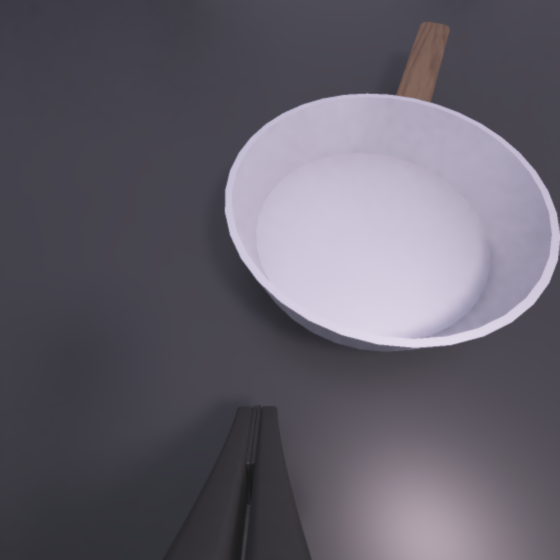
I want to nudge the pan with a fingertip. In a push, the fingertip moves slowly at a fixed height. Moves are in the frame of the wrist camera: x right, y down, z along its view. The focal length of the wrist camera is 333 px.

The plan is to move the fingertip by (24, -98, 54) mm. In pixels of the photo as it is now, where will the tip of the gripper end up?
(307, 203)

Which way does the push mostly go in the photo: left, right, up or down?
up

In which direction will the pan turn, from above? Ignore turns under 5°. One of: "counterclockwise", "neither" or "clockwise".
clockwise
